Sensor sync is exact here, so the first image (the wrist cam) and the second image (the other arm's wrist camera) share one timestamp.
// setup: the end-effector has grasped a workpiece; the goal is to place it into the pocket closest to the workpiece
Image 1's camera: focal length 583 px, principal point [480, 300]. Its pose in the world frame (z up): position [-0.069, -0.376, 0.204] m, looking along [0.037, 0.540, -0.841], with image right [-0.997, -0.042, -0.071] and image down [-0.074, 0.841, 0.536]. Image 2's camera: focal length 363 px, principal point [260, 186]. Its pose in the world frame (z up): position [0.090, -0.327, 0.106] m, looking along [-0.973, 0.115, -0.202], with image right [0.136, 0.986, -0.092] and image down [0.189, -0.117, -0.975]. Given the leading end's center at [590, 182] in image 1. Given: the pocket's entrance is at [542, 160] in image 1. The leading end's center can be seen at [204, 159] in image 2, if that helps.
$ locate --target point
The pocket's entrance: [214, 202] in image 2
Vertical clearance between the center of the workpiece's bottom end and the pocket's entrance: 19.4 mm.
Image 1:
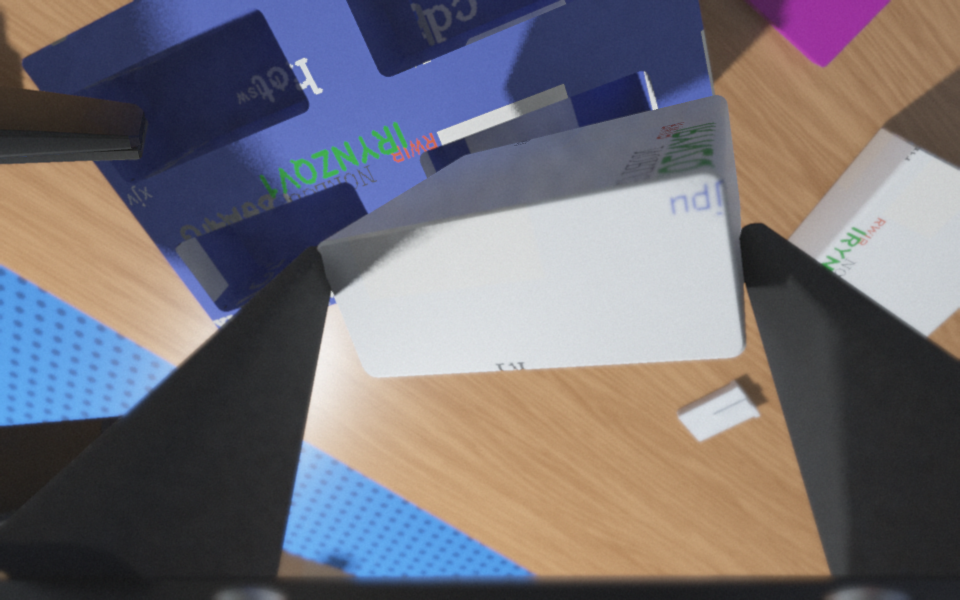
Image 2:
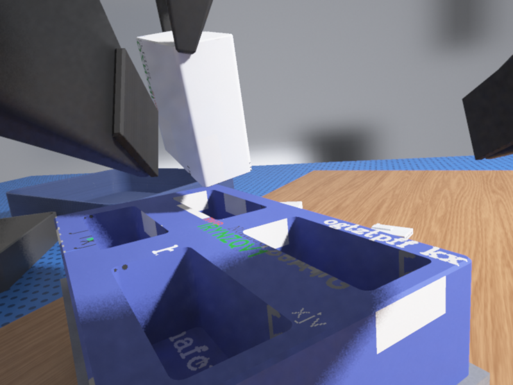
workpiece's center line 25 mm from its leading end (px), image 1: [561, 221]
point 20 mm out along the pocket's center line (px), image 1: [544, 192]
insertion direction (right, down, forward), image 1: [0.07, -0.54, 0.84]
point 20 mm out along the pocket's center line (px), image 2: [209, 159]
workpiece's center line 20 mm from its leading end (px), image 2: [196, 119]
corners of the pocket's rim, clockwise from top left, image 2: [170, 198], [213, 189], [269, 207], [217, 220]
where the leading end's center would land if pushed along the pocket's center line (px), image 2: [209, 198]
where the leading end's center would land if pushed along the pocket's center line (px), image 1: [583, 152]
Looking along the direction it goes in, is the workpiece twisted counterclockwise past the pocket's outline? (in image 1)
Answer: No.
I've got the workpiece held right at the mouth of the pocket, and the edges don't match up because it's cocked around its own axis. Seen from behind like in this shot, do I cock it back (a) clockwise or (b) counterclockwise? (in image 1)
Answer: b
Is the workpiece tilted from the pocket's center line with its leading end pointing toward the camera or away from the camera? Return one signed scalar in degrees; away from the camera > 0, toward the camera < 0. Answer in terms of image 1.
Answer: 8.2
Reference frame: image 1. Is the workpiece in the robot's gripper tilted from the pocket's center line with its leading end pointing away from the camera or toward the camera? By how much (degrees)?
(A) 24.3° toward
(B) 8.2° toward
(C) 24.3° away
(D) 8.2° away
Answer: D
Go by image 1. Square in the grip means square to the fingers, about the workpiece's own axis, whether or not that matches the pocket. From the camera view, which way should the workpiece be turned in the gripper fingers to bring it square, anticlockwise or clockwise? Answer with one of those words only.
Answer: clockwise
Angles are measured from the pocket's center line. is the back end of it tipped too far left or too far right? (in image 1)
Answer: left
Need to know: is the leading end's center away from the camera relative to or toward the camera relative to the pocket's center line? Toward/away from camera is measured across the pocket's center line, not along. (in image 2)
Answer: away
